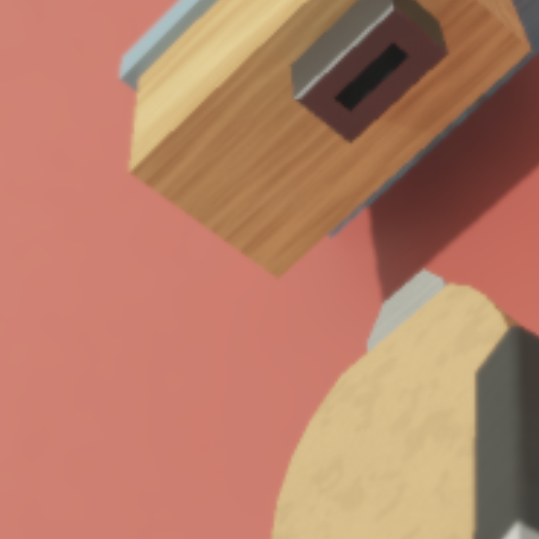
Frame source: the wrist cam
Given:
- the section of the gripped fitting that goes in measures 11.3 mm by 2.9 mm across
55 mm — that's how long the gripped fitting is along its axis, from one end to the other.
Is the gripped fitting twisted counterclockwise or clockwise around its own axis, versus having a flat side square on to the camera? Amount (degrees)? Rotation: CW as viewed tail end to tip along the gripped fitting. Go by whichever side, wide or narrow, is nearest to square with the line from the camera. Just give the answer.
35 deg counterclockwise
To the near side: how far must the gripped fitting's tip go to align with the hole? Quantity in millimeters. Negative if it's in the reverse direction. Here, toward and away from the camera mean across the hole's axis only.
2
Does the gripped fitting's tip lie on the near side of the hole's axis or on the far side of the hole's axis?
Far side
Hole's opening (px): [371, 77]
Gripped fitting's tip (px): [408, 290]
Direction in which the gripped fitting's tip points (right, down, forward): [-0.16, -0.49, 0.86]
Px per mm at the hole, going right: 7.3
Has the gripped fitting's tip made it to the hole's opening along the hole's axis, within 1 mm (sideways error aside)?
No
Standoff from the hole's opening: 46 mm
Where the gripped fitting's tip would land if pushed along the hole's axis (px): [370, 89]
